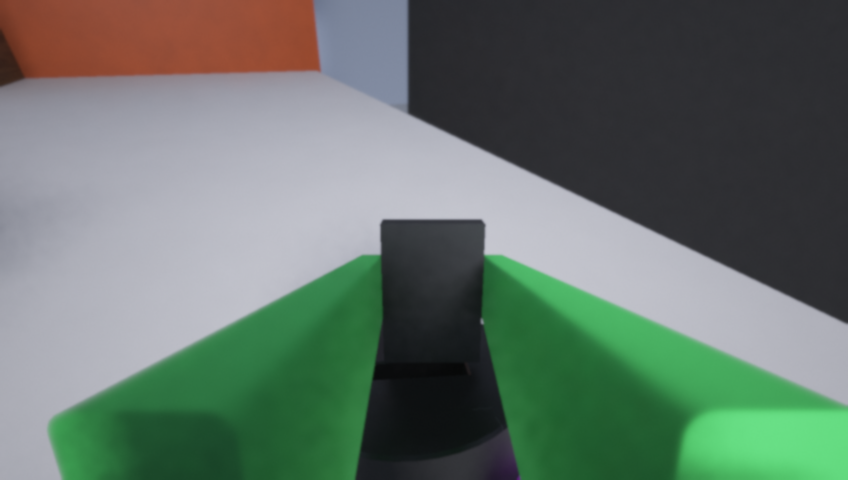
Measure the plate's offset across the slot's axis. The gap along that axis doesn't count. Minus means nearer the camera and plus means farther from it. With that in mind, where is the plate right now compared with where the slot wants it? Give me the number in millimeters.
+1 mm
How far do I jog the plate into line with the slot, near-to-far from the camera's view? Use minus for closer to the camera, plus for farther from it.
-1 mm
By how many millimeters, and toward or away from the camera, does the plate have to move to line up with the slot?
1 mm toward the camera.
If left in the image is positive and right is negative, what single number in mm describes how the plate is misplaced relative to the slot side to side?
-4 mm
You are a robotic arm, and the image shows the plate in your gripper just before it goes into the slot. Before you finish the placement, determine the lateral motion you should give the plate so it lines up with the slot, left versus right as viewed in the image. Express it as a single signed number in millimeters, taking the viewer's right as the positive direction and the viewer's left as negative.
-4 mm
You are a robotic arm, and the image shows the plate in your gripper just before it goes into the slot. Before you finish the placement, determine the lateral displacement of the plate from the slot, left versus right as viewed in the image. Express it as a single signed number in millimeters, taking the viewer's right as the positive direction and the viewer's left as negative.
+4 mm
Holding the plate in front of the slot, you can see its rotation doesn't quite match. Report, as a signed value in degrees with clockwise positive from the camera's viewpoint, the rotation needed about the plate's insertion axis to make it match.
-5 degrees
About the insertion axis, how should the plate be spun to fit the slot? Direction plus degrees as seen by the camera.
CCW 5°
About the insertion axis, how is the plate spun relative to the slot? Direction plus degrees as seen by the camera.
CW 5°
